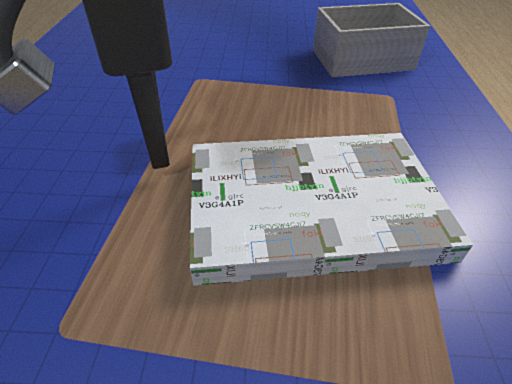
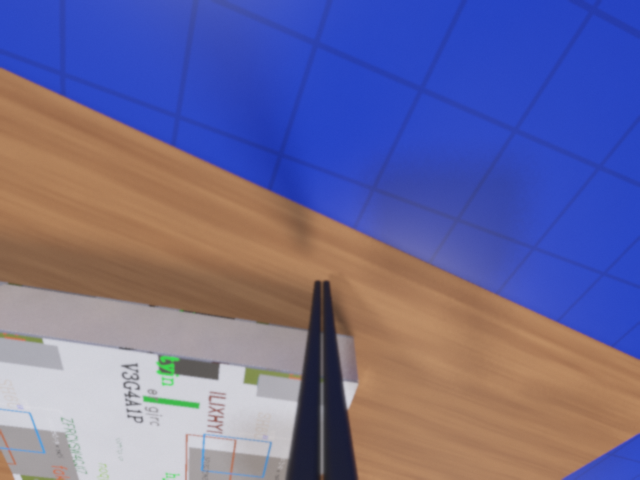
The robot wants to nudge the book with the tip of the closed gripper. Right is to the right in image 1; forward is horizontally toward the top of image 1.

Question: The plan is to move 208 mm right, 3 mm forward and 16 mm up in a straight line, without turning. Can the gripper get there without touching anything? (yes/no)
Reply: no
